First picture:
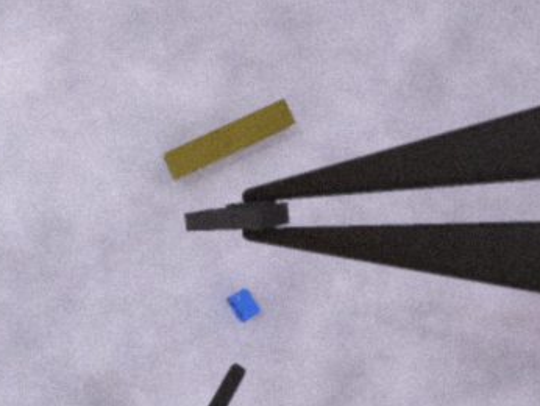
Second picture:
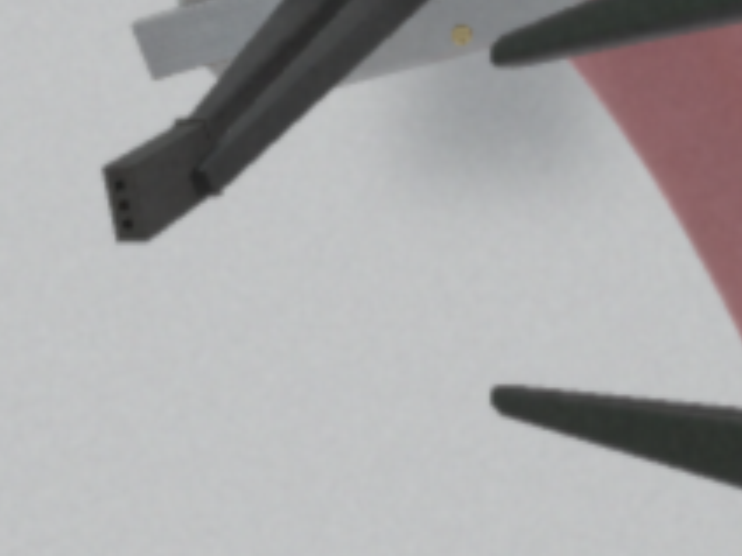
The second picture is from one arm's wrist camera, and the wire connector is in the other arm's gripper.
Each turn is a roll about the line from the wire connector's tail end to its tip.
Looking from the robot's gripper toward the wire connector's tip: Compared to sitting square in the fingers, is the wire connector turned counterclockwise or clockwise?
Counterclockwise
